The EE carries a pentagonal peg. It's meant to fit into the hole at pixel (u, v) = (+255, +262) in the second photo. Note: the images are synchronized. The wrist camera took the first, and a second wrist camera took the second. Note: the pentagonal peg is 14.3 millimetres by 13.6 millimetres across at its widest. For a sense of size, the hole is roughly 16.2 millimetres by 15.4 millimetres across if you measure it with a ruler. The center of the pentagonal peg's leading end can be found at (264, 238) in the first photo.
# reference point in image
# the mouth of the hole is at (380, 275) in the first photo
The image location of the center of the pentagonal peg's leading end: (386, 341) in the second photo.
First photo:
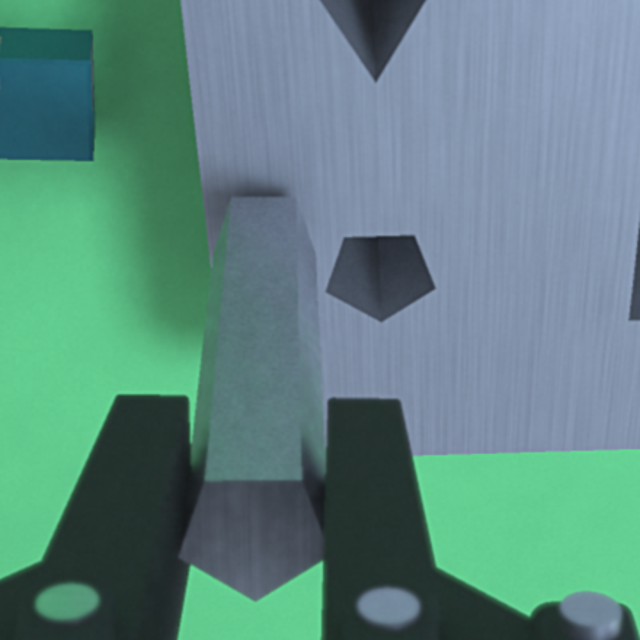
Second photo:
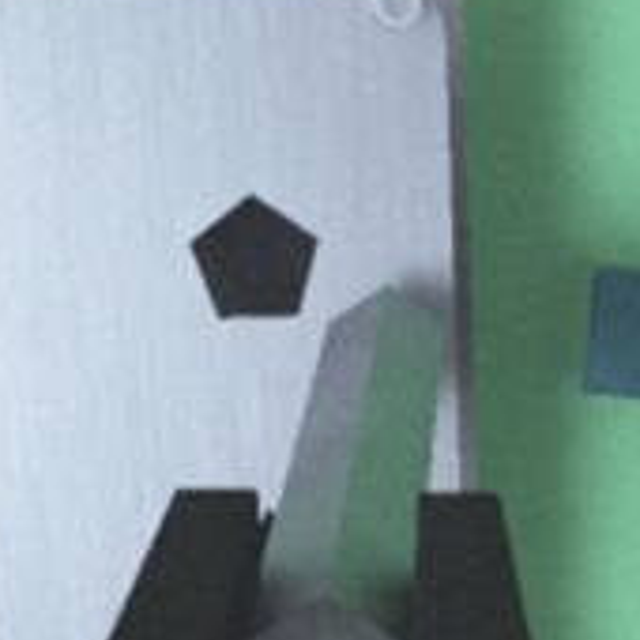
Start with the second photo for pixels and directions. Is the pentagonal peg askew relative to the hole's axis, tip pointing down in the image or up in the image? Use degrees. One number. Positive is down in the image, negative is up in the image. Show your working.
Tip at (386, 341)
50 mm back along its center line: (352, 531)
If it were straight, that would be at (366, 422)
The difference has a component of 111.9 px down in the image
At about 10.27 px/mm, that's 111.9 / 10.27 = 10.9 mm
Its rear end leans asin(10.9 / 50) = 13° that way, so its tip points up in the image
=> -13

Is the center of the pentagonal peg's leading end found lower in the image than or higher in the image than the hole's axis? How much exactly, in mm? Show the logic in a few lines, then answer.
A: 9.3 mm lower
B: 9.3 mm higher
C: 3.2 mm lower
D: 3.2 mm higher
Tip at (386, 341), hole at (255, 262)
Gap along the axis ≈ 4.0 mm
Pushed straight in, it lands at (387, 337)
Its miss has a component of 74.7 px down in the image
Scale that way ≈ 8.06 px/mm
Offset = 74.7 / 8.06 = 9.3 mm
=> A

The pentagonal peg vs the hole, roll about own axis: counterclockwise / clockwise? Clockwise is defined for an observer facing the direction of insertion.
clockwise

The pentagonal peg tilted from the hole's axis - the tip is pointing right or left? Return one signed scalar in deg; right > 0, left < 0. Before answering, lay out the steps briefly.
Tip at (386, 341)
50 mm back along its center line: (352, 531)
If it were straight, that would be at (366, 422)
The difference has a component of 16.2 px left
At about 10.55 px/mm, that's 16.2 / 10.55 = 1.5 mm
Its rear end leans asin(1.5 / 50) = 2° that way, so its tip points right
=> 2

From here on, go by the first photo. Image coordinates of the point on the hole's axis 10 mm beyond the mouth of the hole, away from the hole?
(382, 317)

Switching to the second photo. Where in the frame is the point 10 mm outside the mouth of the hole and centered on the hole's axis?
(245, 271)

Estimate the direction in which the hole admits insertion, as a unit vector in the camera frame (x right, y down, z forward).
[0.00, -0.24, 0.97]

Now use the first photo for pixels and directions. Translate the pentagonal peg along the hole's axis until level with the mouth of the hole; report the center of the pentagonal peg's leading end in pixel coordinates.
(265, 222)
